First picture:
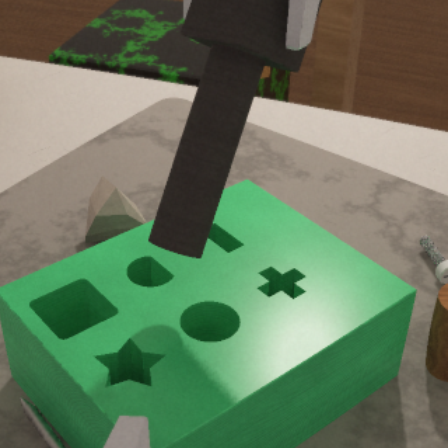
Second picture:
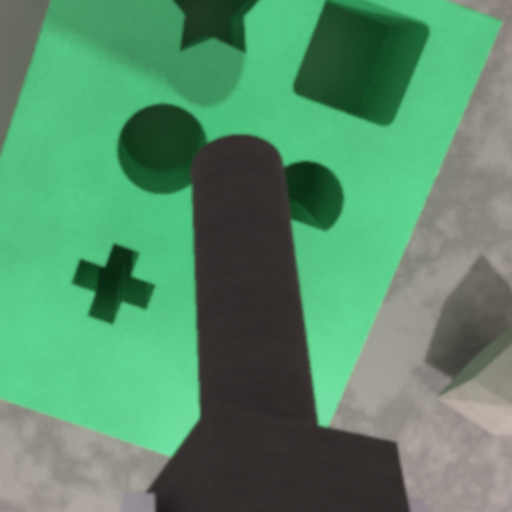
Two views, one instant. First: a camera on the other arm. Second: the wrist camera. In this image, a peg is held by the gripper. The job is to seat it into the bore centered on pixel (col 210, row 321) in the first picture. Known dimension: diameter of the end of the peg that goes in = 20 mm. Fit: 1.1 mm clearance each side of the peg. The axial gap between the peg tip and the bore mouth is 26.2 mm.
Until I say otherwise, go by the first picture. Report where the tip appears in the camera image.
[174, 248]
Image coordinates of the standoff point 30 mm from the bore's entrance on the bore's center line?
[211, 256]
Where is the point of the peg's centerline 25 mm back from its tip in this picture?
[196, 181]
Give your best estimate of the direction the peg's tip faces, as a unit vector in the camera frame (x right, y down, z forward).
[-0.31, 0.95, 0.05]
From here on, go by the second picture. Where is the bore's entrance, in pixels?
[162, 149]
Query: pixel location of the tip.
[237, 169]
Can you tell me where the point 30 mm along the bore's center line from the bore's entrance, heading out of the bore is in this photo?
[164, 166]
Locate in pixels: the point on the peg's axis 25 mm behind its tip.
[244, 254]
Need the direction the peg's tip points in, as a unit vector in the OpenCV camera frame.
[0.02, -0.73, 0.69]
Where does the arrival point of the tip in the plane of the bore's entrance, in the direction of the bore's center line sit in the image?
[227, 153]
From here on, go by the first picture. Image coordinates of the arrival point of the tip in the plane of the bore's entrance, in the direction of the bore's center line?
[175, 304]
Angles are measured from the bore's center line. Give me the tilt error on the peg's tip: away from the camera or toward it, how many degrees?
Toward the camera, 30°
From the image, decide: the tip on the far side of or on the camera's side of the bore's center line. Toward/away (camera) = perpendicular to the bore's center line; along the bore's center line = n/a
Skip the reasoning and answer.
far side
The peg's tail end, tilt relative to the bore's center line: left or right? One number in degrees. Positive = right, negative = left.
18
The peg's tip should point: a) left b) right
b
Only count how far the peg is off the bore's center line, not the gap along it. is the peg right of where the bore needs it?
no
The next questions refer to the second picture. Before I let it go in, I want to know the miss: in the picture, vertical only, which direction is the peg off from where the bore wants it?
Down
